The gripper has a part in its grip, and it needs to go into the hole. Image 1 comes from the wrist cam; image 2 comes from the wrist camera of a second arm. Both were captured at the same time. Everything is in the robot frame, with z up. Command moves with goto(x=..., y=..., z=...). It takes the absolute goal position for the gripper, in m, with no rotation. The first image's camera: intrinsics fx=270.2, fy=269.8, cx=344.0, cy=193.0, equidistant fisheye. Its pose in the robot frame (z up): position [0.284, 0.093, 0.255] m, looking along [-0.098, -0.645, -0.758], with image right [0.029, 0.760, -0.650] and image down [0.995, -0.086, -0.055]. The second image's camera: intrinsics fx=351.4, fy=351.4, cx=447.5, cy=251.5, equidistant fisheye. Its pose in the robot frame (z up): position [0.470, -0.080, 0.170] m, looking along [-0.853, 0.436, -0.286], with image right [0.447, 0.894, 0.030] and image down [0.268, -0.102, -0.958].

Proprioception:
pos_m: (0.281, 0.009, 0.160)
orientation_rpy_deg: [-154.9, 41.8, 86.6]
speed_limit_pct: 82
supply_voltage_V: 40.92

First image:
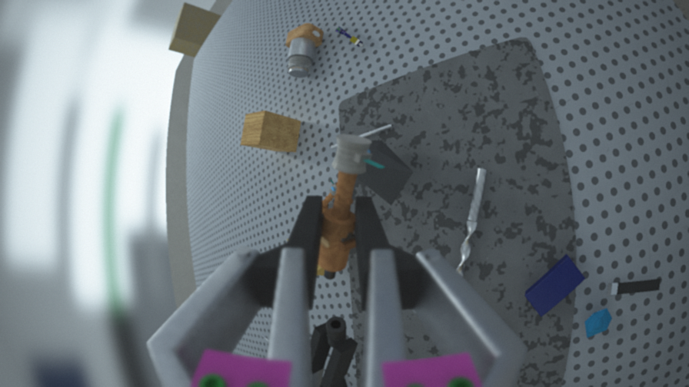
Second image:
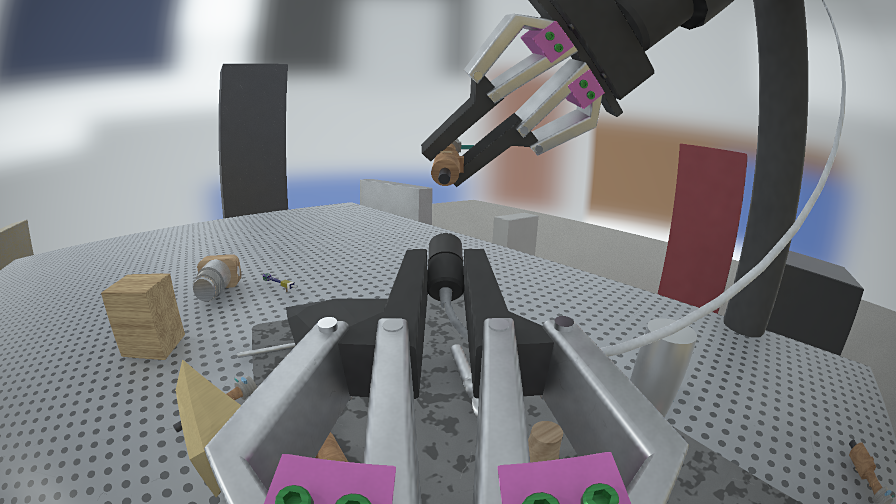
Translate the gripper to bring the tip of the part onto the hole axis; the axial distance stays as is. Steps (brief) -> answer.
Now at (0.281, 0.009, 0.160)
Move by (0.000, 0.001, -0.001)
x: 0.281 + 0.000 = 0.281
y: 0.009 + 0.001 = 0.010
z: 0.160 - 0.001 = 0.159
Final answer: goto(x=0.281, y=0.010, z=0.159)
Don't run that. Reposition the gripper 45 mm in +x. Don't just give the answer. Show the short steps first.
Now at (0.281, 0.009, 0.160)
Move by (0.045, 0.000, 0.000)
x: 0.281 + 0.045 = 0.326
y: 0.009 + 0.000 = 0.009
z: 0.160 + 0.000 = 0.160
Final answer: goto(x=0.326, y=0.009, z=0.160)
